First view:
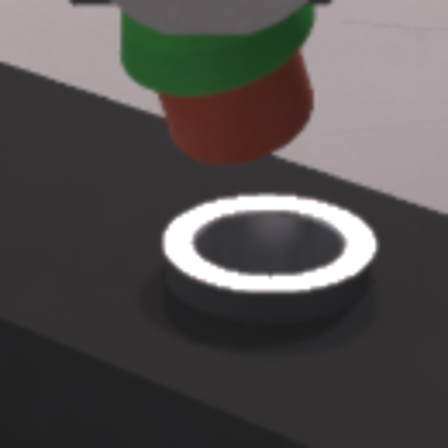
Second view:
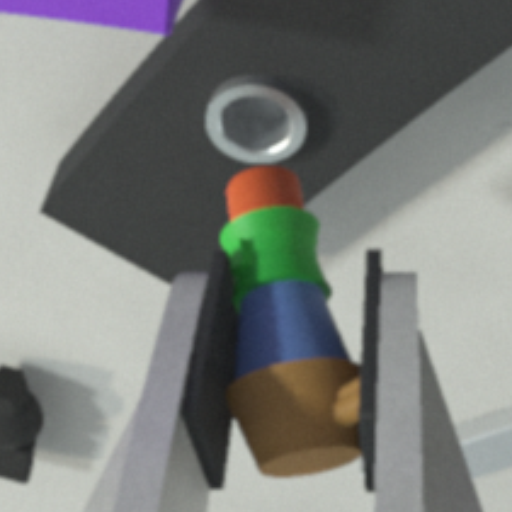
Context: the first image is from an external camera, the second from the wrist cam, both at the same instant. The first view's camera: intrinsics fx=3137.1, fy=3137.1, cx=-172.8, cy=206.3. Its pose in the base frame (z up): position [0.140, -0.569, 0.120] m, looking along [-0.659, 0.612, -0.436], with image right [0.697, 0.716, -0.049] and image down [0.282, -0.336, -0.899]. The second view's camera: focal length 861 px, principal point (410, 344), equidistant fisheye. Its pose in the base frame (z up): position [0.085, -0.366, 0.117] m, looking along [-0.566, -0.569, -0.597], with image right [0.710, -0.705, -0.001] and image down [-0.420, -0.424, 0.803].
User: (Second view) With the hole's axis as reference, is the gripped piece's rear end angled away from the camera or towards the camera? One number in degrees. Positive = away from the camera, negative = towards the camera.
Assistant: 12
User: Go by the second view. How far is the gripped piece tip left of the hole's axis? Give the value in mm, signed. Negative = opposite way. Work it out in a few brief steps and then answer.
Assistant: Tip at (263, 185), hole at (255, 125)
Gap along the axis ≈ 11.0 mm
Pushed straight in, it lands at (271, 136)
Its miss has a component of 18.1 px right
Scale that way ≈ 6.61 px/mm
Offset = 18.1 / 6.61 = 2.7 mm
=> -2.7
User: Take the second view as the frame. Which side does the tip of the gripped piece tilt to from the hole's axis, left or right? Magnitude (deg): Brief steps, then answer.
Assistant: Tip at (263, 185)
30 mm back along its center line: (295, 382)
If it were straight, that would be at (235, 357)
The difference has a component of 65.8 px right
At about 8.05 px/mm, that's 65.8 / 8.05 = 8.2 mm
Its rear end leans asin(8.2 / 30) = 16° that way, so its tip points left
=> left, 16°
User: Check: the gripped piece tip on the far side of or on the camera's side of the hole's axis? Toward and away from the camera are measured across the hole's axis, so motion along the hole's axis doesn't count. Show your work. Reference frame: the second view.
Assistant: The second view: tip at (263, 185), hole at (255, 125)
The first view: tip at (243, 118), hole at (269, 242)
Let g be the gap along the axis, d the offset away from the second view's camera, and s the offset to the right in the second view
s ≈ 2.7 mm
In the second view it looks 8.2 mm out along the axis: 0.64 g + 0.77 d - 0.01 s = 8.2
In the first view it looks 8.7 mm out along the axis: 0.89 g + 0.06 d - 0.44 s = 8.7
Solving: g = 11.0 mm, d = 1.5 mm
=> far side
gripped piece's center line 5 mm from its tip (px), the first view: (226, 64)
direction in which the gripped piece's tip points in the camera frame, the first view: [0.31, 0.74, 0.59]
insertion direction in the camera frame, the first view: [0.05, 0.90, 0.44]
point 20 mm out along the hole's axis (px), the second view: (236, 219)
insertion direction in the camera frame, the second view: [0.00, -0.80, 0.60]
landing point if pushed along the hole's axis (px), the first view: (242, 257)
